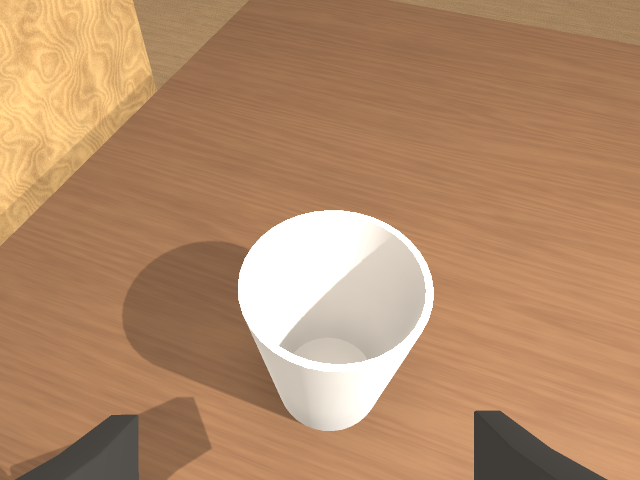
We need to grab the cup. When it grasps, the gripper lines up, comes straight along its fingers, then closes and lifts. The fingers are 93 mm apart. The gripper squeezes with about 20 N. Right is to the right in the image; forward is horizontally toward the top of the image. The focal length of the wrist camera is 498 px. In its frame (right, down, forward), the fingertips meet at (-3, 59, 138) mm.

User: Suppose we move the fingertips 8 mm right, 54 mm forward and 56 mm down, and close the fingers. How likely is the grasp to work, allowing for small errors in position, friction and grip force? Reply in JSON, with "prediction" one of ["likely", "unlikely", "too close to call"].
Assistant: {"prediction": "too close to call"}

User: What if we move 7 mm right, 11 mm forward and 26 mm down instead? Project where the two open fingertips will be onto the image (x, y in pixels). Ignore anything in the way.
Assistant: (188, 443) and (467, 440)

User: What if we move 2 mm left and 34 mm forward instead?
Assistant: (156, 343) and (446, 340)

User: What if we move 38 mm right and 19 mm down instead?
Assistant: (278, 475) and (578, 471)

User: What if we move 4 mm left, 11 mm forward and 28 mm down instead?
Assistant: (157, 446) and (435, 442)
